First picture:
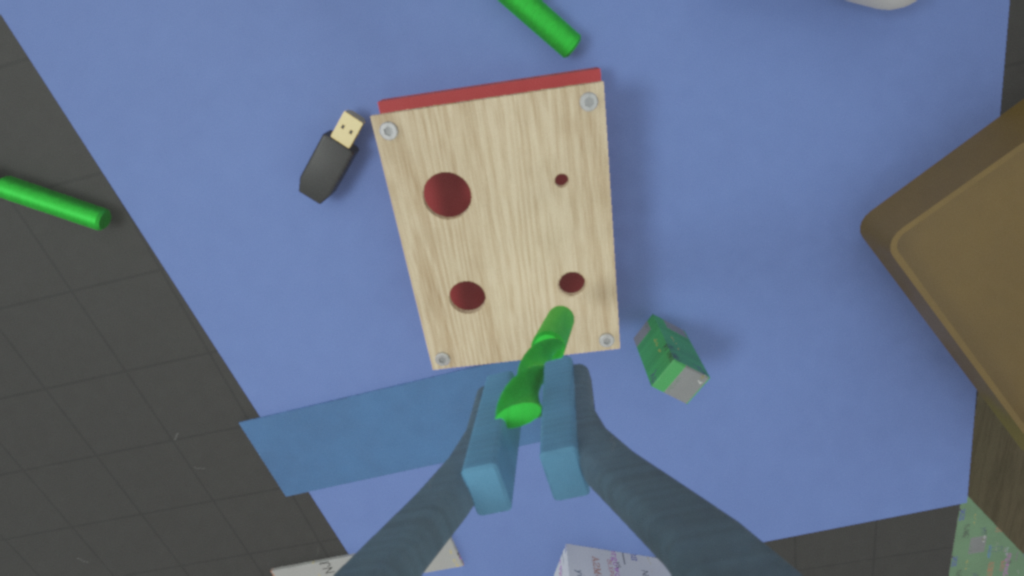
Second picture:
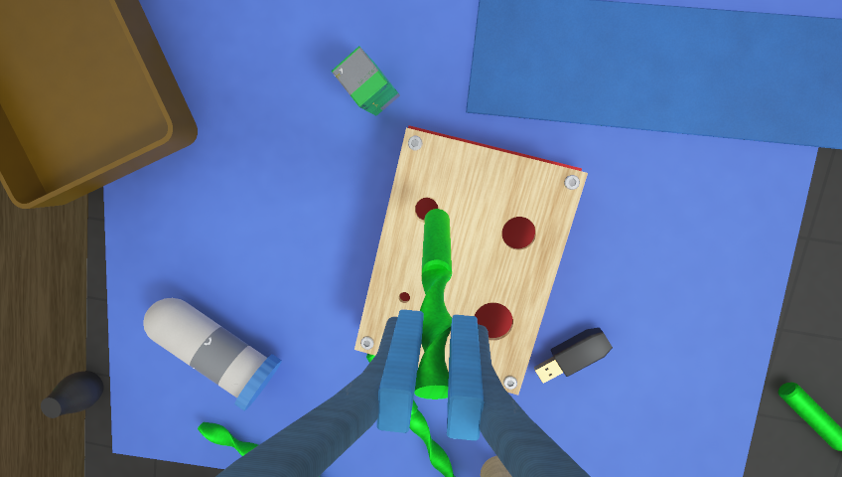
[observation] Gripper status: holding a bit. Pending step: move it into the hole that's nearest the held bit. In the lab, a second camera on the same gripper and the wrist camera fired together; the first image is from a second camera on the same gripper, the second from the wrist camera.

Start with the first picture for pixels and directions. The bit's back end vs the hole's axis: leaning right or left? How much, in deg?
left, 6.5°
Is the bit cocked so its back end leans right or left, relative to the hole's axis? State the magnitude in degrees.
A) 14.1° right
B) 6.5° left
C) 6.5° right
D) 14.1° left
B
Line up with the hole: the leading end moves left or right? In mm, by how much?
right, 6.4 mm
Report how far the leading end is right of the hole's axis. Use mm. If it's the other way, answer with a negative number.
-6.4
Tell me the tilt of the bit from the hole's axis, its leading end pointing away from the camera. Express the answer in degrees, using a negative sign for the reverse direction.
+18.6
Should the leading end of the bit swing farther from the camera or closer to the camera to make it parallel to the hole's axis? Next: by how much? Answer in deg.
closer, 18.6°
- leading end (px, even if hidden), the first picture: (560,318)
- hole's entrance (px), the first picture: (572,284)
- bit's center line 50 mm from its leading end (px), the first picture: (543,358)
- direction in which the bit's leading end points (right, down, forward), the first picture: [0.18, -0.16, 0.97]
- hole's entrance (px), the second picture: (426,209)
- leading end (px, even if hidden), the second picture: (437,219)
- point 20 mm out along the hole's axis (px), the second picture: (422,214)
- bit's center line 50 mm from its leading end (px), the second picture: (436,291)
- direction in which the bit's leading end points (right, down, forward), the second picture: [0.04, -0.49, 0.87]
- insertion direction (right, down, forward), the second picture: [0.10, -0.17, 0.98]
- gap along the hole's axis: 25.4 mm
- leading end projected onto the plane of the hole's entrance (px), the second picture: (440,212)
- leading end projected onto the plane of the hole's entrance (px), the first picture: (556,287)
